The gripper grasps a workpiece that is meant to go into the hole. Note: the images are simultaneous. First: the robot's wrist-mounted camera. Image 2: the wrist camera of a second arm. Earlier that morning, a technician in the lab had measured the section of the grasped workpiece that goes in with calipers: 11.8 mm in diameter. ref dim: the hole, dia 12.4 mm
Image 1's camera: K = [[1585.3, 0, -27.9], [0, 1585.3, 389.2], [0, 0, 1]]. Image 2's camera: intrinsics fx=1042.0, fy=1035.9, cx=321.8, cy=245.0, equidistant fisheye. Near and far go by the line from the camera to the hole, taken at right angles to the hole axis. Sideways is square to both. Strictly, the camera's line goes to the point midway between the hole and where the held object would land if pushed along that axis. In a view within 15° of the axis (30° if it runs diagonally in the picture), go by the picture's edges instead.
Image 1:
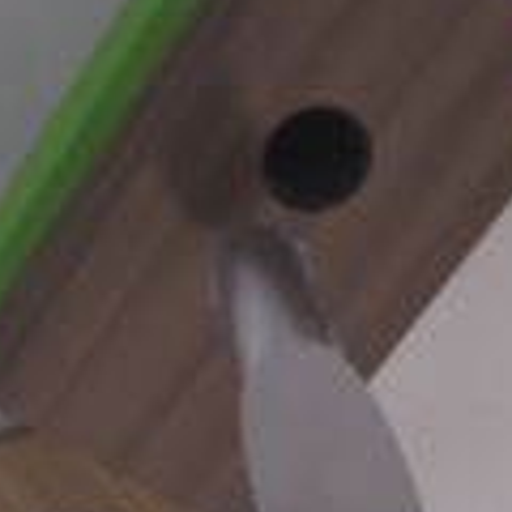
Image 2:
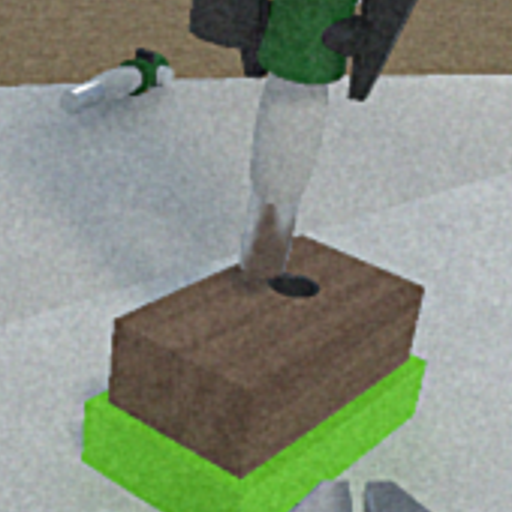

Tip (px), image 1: [254, 263]
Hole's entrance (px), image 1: [316, 159]
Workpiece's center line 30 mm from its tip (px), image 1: [312, 432]
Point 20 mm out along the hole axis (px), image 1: [356, 218]
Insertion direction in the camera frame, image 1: [-0.02, -0.45, 0.89]
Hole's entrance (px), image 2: [293, 285]
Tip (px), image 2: [262, 263]
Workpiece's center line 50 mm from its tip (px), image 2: [297, 87]
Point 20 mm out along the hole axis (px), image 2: [305, 214]
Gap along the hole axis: 9 mm
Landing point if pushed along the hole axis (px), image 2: [257, 296]
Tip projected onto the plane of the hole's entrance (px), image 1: [241, 235]
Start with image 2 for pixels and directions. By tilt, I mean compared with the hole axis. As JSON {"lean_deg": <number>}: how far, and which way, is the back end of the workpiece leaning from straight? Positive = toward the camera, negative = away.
{"lean_deg": 13}
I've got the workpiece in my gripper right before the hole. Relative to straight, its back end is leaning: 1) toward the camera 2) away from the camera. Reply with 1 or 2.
1
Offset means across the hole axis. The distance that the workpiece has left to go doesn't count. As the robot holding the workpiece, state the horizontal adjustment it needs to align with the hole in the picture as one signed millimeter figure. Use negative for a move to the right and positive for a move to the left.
-8 mm
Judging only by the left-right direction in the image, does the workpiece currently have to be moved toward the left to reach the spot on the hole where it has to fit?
No
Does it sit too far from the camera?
No.
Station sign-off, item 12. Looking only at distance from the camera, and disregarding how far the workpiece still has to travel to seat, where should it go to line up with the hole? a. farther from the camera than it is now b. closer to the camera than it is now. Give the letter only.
a
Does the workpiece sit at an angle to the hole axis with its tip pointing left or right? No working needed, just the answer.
Left
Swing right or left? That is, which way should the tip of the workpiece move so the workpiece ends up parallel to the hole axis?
Right
